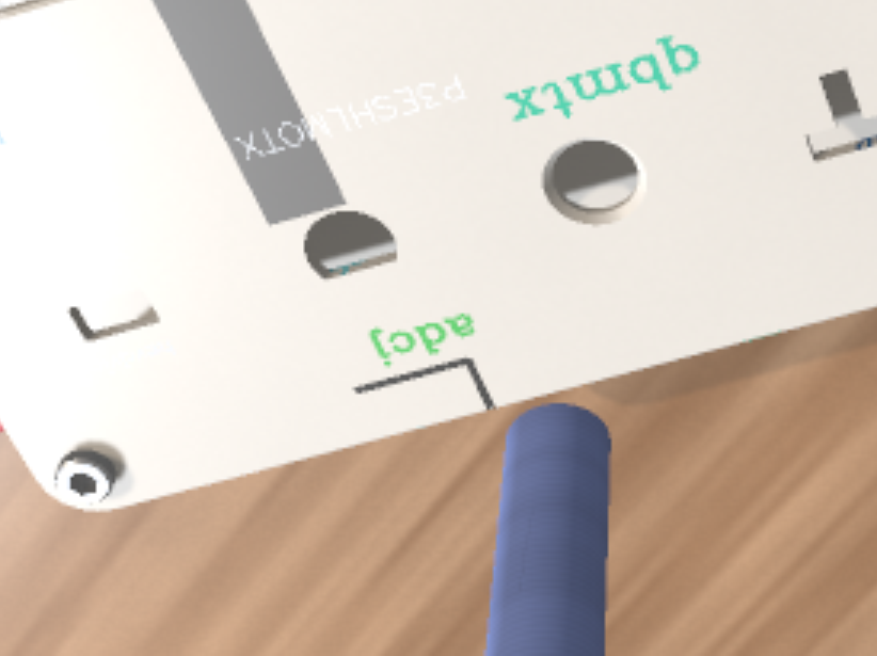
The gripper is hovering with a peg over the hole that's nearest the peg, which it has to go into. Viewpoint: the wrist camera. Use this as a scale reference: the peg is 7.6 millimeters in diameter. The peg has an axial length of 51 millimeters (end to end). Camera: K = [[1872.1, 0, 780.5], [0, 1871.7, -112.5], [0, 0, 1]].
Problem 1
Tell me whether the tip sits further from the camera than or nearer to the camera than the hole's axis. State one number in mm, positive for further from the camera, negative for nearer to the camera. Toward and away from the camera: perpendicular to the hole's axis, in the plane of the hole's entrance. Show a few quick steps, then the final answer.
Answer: Tip at (559, 431), hole at (594, 181)
Gap along the axis ≈ 36.0 mm
Pushed straight in, it lands at (593, 159)
Its miss has a component of 22.0 px nearer to the camera
Scale that way ≈ 9.3 px/mm
Offset = 22.0 / 9.3 = 2.4 mm
Answer: -2.4

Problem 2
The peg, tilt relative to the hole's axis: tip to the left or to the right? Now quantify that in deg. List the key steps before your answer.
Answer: Tip at (559, 431)
10 mm back along its center line: (552, 540)
If it were straight, that would be at (546, 532)
The difference has a component of 6.8 px to the right
At about 14.73 px/mm, that's 6.8 / 14.73 = 0.5 mm
Its rear end leans asin(0.5 / 10) = 3° that way, so its tip points to the left
Answer: 3° left

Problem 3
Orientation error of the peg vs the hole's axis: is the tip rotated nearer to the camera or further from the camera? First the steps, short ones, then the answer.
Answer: If it were straight, the peg would be seen about 41° from end-on
It's seen about 45° from end-on
Its rear end leans 45 - 41 = 4° further from the camera, so its tip points nearer to the camera
Answer: nearer
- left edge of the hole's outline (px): (551, 176)
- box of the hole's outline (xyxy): [551, 144, 638, 217]
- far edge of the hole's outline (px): (590, 217)
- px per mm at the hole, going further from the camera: 9.2
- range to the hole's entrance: 17.3 cm
